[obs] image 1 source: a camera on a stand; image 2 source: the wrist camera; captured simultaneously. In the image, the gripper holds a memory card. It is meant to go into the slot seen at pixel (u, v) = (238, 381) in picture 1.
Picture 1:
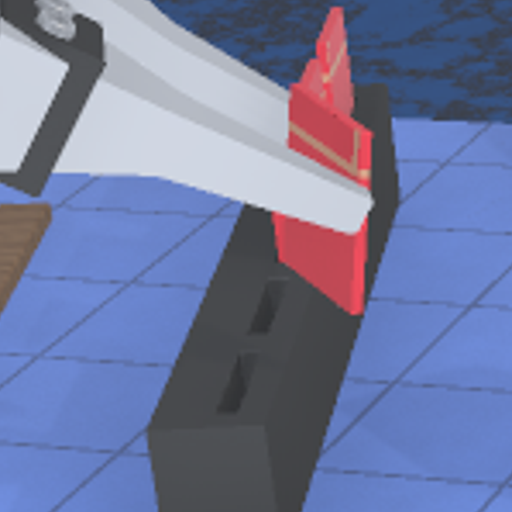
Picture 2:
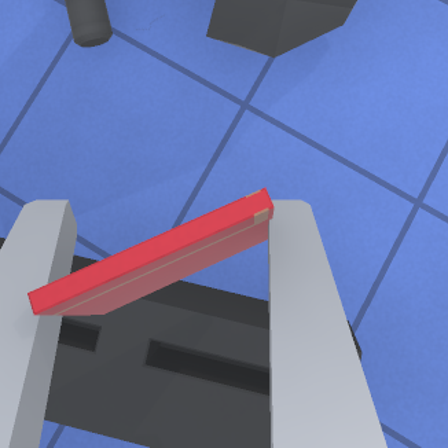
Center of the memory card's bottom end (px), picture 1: [321, 287]
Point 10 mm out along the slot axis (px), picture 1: [230, 326]
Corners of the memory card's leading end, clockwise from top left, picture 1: [282, 262], [293, 260], [362, 313], [351, 315]
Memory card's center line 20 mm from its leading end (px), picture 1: [327, 176]
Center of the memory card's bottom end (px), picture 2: [184, 269]
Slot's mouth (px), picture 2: [230, 373]
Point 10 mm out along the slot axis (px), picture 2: [224, 392]
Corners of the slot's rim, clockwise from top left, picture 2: [150, 340], [317, 381], [312, 407], [144, 365]
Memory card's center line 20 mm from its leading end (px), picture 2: [167, 258]
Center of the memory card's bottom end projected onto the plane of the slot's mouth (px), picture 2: [196, 259]
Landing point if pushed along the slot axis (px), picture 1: [331, 356]
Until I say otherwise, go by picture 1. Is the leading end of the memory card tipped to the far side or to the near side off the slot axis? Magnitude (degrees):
3° to the far side
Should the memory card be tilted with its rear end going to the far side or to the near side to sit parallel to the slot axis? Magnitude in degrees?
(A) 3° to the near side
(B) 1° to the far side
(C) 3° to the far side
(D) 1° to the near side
C
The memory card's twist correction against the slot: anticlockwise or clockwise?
The twist correction is clockwise.
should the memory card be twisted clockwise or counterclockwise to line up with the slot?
clockwise
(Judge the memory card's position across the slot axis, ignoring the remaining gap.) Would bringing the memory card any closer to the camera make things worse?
No
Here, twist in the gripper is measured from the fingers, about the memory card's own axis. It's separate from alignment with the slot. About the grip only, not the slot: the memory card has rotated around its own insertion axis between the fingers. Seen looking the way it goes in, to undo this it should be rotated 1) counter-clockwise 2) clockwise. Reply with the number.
2
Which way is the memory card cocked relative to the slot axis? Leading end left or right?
Left
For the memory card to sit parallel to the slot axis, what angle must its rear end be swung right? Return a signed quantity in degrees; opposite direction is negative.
-9
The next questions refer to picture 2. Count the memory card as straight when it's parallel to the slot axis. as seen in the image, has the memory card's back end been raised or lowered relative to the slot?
it's been raised.
